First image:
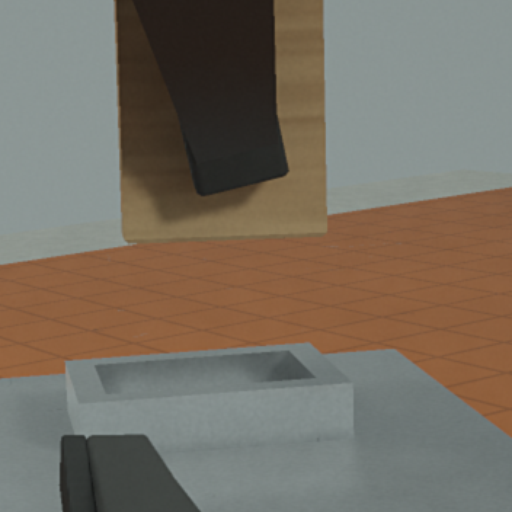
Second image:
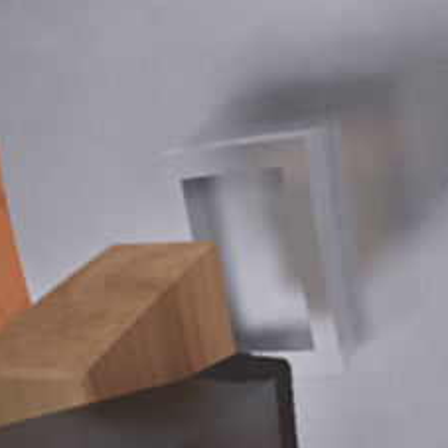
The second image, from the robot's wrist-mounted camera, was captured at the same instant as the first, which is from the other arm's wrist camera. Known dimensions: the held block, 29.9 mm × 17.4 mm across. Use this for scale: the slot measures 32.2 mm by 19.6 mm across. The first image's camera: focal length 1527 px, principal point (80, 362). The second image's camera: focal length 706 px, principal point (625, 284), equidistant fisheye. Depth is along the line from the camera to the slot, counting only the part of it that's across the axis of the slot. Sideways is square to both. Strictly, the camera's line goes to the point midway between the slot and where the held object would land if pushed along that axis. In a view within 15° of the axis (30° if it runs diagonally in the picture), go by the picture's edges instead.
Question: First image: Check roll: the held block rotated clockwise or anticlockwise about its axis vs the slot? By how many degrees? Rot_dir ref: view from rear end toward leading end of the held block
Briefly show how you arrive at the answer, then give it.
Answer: Across its leading end, its midline runs from (127, 241) to (314, 234)
Matched to the slot, that would run from (127, 241) to (312, 233)
So it's rolled about 5° clockwise
=> clockwise, 5°
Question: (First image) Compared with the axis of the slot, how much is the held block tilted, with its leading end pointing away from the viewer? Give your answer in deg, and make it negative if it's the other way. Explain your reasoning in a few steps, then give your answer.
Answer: If it were straight, the held block would be seen about 81° from end-on
It's seen about 87° from end-on
Its rear end leans 87 - 81 = 6° away from the viewer, so its leading end points toward the viewer
=> -6
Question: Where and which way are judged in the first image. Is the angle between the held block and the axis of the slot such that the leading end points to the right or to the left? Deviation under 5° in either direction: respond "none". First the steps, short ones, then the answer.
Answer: Leading end at (220, 237)
10 mm back along its center line: (219, 172)
If it were straight, that would be at (218, 172)
The difference has a component of 0.8 px to the right
At about 6.62 px/mm, that's 0.8 / 6.62 = 0.1 mm
Its rear end leans asin(0.1 / 10) = 1° that way, so its leading end points to the left
=> none
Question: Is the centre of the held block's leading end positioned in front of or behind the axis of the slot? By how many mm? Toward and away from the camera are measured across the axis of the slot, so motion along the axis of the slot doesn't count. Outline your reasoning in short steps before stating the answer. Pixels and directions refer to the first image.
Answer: The first image: leading end at (220, 237), slot at (201, 371)
The second image: leading end at (182, 338), slot at (246, 266)
Let g be the gap along the axis, d the offset away from the first image's camera, and s the offset to the right in the first image
s ≈ 3.8 mm
In the first image it looks 20.3 mm out along the axis: 0.97 g + 0.24 d = 20.3
In the second image it looks 14.3 mm out along the axis: 0.53 g - 0.66 d + 0.54 s = 14.3
Solving: g = 21.3 mm, d = -1.5 mm
=> in front, 1.5 mm
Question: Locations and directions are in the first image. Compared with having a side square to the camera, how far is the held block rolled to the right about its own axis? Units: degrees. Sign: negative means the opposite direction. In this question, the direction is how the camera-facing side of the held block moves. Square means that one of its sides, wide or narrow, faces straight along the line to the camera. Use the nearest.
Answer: 5
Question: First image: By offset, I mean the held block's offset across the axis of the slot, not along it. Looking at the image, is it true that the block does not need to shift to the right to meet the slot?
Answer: Yes
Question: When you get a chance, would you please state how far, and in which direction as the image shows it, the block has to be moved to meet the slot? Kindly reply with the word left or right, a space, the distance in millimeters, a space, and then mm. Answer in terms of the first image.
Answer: left 3.8 mm
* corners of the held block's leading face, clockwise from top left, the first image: (126, 238), (307, 232), (322, 236), (128, 244)
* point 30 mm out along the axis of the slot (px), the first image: (193, 180)
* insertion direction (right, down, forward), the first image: [0.06, 0.97, 0.23]
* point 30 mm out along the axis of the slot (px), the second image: (159, 341)
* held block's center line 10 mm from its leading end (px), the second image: (155, 371)
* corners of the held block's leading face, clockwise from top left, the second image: (118, 246), (215, 243), (248, 423), (158, 421)
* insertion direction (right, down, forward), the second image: [-0.07, -0.35, 0.93]
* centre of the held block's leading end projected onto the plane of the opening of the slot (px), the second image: (239, 286)
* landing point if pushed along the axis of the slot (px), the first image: (225, 372)
